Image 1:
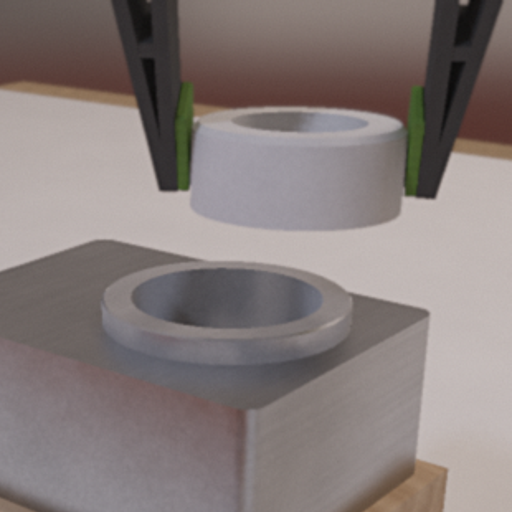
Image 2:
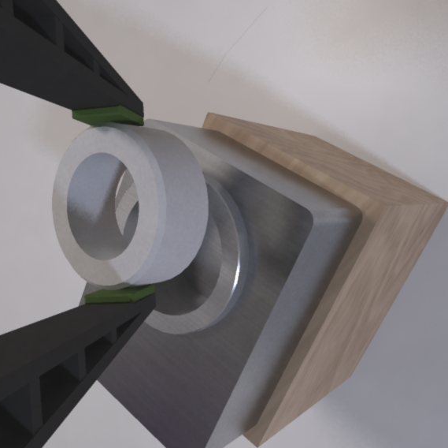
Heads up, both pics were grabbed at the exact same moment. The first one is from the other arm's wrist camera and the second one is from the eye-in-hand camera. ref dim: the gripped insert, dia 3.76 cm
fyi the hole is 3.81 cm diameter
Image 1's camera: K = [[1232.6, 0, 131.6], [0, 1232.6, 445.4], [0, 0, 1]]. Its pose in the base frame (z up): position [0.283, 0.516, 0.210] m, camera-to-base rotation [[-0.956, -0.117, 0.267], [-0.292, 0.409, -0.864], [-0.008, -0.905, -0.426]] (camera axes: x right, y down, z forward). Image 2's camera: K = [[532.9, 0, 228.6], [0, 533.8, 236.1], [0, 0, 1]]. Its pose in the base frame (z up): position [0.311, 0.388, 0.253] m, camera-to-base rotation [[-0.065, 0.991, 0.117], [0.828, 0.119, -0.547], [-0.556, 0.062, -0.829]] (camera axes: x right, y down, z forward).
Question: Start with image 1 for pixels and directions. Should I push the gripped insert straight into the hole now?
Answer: Not yet. Tilt the gripped insert's rear end 2° toward the camera, pivoting on its leading end. Shift the gripped insert 12.2 mm left and 13.3 mm away from the camera. Then push it straight in.
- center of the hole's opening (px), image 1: (226, 296)
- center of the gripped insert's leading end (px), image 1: (294, 207)
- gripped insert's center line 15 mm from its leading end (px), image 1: (299, 121)
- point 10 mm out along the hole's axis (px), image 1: (227, 247)
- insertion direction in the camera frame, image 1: [0.01, 0.90, 0.43]
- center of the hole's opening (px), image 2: (168, 251)
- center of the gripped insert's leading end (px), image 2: (148, 206)
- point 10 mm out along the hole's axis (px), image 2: (145, 254)
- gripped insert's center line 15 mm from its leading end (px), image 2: (100, 206)
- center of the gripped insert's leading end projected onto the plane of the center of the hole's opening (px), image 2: (200, 205)
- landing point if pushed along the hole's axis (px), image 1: (289, 320)
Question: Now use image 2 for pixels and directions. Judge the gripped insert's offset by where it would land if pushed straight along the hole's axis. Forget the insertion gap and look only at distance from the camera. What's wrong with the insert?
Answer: Too close to the camera.
